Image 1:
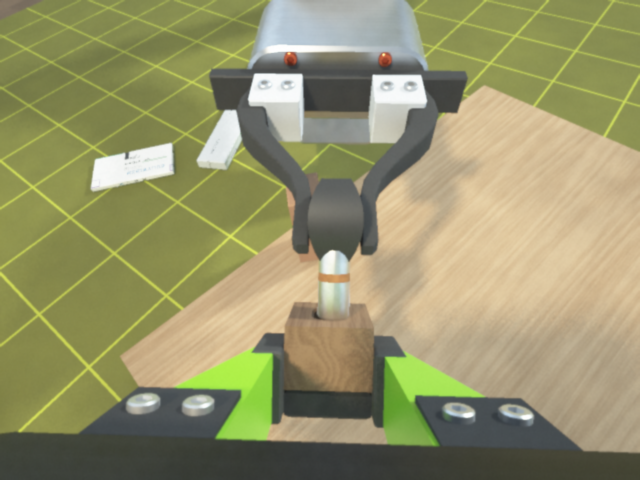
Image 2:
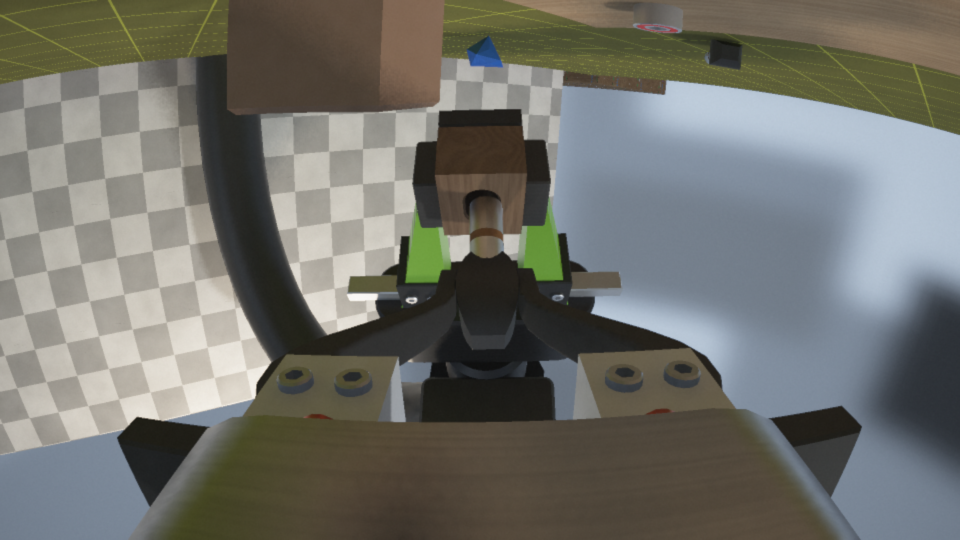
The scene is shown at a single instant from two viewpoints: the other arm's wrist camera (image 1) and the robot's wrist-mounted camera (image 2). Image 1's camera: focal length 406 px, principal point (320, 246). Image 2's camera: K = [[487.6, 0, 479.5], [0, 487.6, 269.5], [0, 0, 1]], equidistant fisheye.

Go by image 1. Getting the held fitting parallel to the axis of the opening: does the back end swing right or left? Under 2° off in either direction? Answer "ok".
ok
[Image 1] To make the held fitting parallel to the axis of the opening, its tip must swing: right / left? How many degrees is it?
0°
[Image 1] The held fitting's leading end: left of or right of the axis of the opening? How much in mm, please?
1.0 mm right
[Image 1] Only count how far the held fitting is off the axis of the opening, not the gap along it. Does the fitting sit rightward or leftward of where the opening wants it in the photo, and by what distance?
Rightward, 1.0 mm
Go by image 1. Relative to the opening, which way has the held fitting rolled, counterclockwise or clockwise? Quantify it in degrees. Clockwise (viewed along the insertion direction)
0°
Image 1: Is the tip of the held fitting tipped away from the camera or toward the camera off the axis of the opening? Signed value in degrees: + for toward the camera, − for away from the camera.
0
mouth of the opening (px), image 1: (329, 313)
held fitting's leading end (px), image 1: (333, 314)
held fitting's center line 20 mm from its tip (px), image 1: (334, 242)
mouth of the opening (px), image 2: (481, 207)
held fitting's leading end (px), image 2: (485, 210)
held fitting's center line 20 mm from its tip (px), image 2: (487, 277)
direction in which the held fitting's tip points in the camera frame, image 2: [-0.01, -0.88, 0.47]
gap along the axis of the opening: 0.1 mm
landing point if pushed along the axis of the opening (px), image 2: (485, 210)
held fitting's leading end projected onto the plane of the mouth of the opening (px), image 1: (333, 314)
